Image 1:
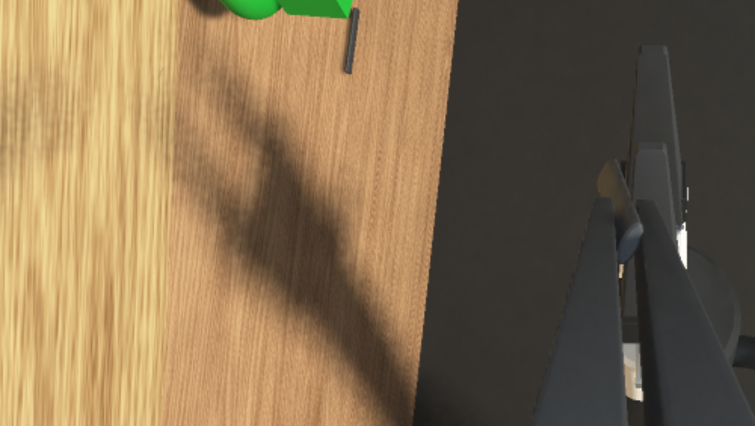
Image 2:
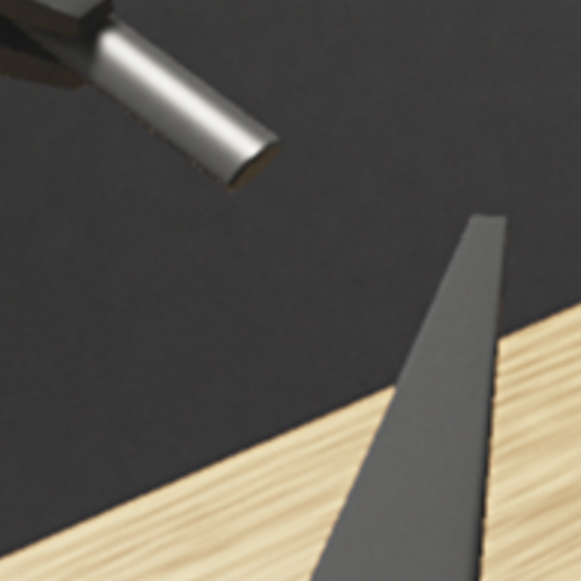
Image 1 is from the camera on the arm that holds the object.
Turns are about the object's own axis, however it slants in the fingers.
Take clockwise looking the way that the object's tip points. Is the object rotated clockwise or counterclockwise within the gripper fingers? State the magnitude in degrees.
clockwise, 19 degrees
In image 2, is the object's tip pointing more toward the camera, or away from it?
toward
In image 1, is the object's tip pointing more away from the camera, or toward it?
away
